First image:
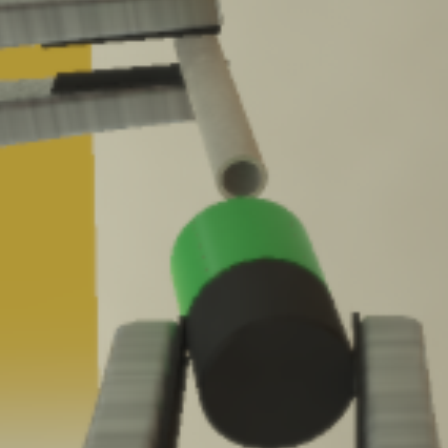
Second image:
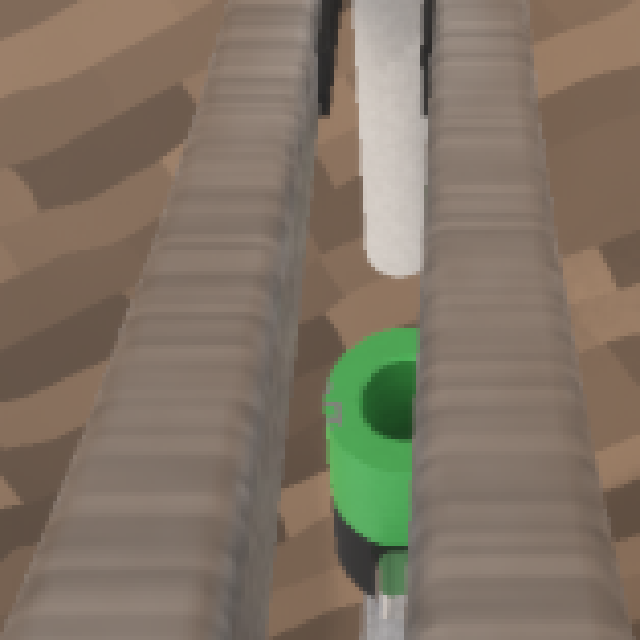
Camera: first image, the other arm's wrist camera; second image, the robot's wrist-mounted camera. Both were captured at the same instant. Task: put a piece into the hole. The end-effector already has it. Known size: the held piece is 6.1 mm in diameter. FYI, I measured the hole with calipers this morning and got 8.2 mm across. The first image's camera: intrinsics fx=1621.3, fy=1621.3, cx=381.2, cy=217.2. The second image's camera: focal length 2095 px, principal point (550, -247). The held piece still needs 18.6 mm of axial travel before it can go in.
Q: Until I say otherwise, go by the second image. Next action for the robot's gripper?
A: Shift the piece 2.8 mm toward the camera. Then slide it straight in.
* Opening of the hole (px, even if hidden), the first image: (241, 260)
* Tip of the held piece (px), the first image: (241, 179)
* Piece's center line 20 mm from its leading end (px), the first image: (218, 108)
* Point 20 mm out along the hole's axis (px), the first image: (215, 176)
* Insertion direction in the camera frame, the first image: [0.22, 0.46, -0.86]
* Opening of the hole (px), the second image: (406, 397)
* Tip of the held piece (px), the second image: (400, 246)
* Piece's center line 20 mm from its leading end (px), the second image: (395, 93)
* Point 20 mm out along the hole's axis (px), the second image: (401, 264)
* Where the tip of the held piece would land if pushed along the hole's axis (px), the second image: (405, 370)
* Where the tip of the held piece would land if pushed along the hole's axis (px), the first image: (268, 257)
